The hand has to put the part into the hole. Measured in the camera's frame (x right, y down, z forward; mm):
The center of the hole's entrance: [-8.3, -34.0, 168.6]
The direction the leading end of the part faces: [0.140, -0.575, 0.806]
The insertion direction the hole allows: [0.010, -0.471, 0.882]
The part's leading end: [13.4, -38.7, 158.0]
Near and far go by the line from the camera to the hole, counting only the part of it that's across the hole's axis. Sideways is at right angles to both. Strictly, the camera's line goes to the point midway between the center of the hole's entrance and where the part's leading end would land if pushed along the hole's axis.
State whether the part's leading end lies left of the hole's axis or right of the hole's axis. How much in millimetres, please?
22.0 mm right
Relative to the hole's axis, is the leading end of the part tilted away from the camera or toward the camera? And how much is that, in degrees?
7 deg toward
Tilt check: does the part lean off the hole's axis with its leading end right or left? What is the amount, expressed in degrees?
8 deg right
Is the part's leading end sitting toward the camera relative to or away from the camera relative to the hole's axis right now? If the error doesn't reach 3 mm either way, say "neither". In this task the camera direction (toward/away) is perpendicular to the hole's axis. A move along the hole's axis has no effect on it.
toward
